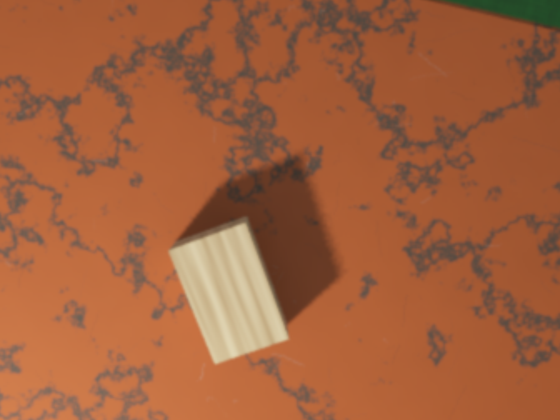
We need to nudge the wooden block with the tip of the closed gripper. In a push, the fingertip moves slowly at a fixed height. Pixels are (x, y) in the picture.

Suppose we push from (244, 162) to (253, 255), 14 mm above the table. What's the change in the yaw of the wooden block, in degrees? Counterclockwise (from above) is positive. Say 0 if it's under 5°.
-11
